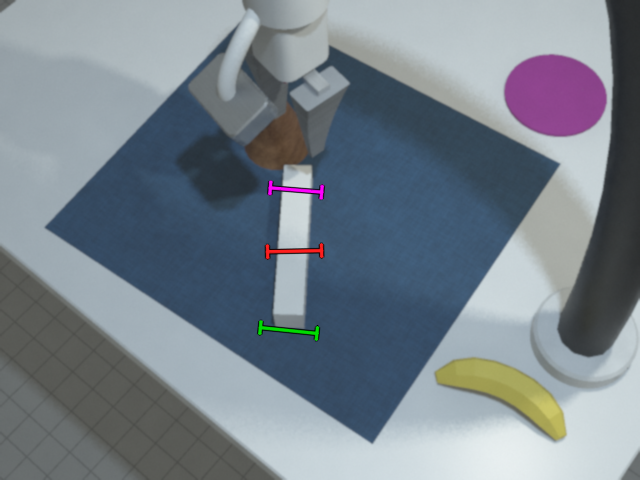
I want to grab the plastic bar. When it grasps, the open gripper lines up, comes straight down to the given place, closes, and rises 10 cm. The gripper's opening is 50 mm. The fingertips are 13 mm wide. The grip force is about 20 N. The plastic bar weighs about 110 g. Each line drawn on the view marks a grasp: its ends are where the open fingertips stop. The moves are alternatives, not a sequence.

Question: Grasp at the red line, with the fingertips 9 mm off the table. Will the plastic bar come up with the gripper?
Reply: Yes

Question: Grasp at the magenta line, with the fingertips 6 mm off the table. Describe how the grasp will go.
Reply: It's held firmly, and lifts cleanly.
